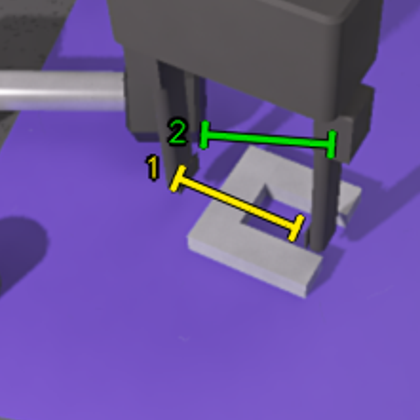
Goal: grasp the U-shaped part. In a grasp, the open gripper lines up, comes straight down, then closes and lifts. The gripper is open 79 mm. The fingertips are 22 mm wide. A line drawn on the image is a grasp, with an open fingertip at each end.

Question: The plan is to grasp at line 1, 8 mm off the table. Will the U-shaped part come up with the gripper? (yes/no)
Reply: yes
